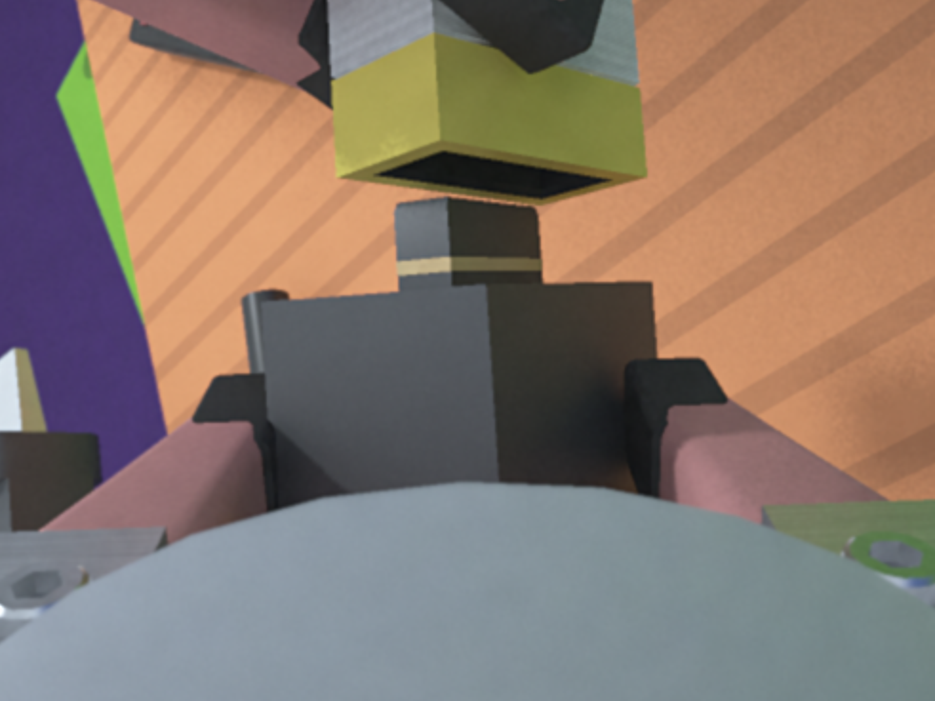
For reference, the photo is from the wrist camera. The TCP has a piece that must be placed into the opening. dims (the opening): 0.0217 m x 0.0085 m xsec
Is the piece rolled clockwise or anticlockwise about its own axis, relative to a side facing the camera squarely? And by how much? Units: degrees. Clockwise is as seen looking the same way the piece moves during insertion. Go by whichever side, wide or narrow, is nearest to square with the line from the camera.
29 degrees anticlockwise
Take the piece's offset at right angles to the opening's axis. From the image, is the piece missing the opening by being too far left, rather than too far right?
Yes
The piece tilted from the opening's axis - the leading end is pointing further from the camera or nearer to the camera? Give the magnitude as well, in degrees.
6 degrees nearer
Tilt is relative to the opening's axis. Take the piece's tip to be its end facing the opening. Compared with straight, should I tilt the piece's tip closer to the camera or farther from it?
Farther from the camera.
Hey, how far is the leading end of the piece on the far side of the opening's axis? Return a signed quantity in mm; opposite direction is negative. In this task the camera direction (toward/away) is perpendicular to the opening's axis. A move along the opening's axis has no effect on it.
1
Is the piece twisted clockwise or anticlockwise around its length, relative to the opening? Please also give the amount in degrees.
17 degrees clockwise
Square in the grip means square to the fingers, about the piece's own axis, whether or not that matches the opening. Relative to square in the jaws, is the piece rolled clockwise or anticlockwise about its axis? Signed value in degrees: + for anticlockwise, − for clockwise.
31
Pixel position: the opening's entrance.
(497, 177)
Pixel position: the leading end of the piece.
(470, 204)
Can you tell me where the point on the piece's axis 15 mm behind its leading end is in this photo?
(480, 355)
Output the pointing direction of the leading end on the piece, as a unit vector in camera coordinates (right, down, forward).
[-0.06, -1.00, 0.03]
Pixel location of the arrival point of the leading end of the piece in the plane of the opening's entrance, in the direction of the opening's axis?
(468, 182)
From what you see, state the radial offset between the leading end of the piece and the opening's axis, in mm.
3
